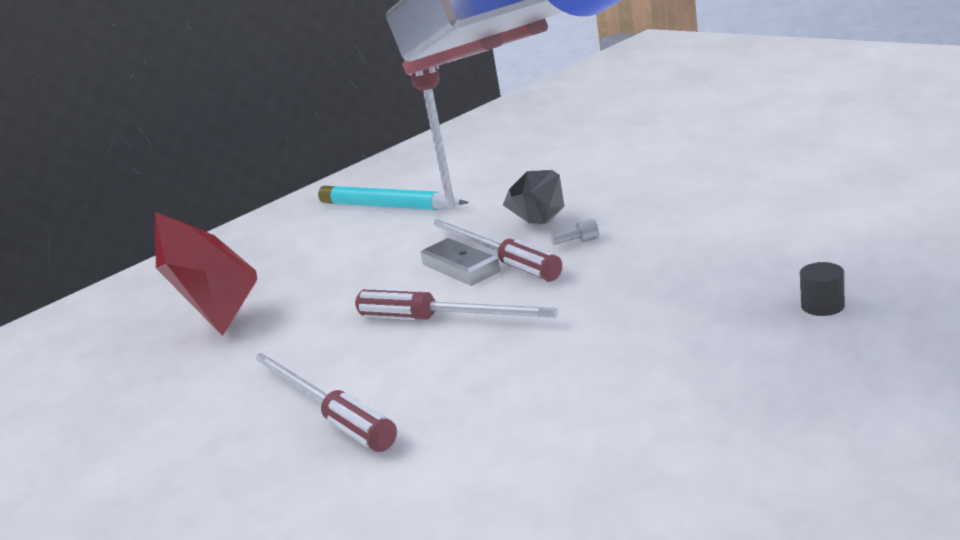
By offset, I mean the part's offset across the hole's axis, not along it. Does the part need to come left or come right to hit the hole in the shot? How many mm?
Right, 1 mm

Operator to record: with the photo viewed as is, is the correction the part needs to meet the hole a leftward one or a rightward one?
Rightward

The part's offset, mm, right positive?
-1 mm
